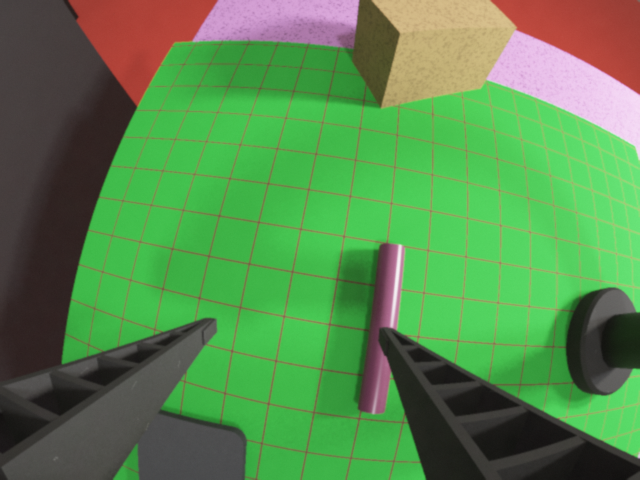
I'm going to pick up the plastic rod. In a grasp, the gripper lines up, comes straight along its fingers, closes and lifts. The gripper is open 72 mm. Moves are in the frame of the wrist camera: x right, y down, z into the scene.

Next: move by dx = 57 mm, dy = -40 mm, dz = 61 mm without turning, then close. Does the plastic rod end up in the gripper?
No.

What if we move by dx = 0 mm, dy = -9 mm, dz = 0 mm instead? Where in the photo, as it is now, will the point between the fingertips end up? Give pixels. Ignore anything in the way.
(296, 312)

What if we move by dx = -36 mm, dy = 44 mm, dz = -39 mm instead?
(198, 458)

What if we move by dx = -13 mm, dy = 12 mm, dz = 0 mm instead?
(267, 356)

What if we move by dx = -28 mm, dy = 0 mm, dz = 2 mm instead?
(235, 328)

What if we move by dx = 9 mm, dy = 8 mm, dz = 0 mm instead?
(316, 349)

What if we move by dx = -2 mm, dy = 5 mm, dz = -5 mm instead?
(291, 346)

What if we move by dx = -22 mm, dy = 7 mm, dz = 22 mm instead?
(257, 331)
